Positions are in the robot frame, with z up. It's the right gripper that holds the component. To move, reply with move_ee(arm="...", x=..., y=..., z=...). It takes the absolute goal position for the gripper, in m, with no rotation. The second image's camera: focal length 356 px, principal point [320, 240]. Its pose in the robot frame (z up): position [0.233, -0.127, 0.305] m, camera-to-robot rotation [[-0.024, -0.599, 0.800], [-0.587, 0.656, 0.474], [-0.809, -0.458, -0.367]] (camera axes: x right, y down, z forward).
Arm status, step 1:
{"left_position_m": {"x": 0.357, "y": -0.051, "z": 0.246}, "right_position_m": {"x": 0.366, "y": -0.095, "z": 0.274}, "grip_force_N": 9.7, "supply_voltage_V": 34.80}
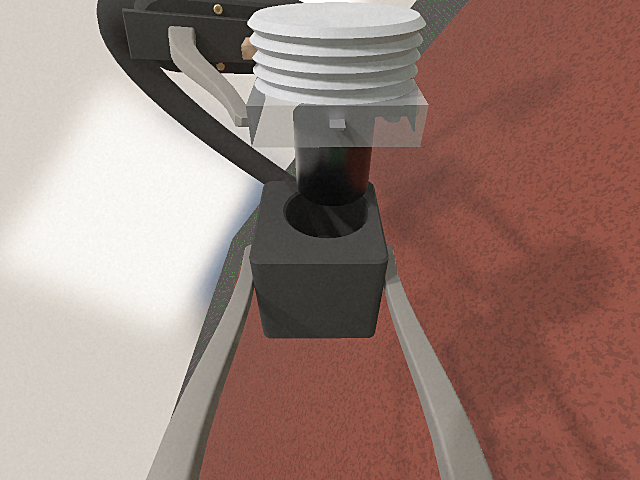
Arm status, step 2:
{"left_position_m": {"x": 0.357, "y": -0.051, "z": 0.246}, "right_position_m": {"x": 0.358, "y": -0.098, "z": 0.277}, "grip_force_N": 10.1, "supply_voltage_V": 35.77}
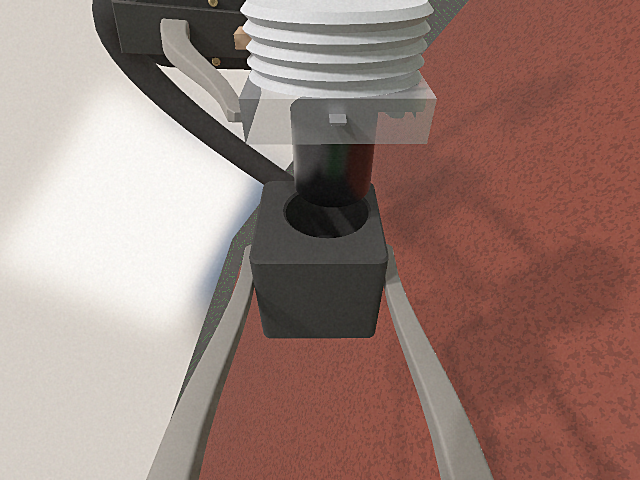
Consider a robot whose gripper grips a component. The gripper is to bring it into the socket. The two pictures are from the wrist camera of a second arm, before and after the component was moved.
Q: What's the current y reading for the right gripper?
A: -0.098
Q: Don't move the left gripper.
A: move_ee(arm="left", x=0.357, y=-0.051, z=0.246)
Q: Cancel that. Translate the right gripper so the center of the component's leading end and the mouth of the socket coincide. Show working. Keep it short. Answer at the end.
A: Now at {"x": 0.358, "y": -0.098, "z": 0.277}
Move by {"x": -0.005, "y": 0.008, "z": -0.003}
x: 0.358 - 0.005 = 0.353
y: -0.098 + 0.008 = -0.090
z: 0.277 - 0.003 = 0.274
=> move_ee(arm="right", x=0.353, y=-0.090, z=0.274)
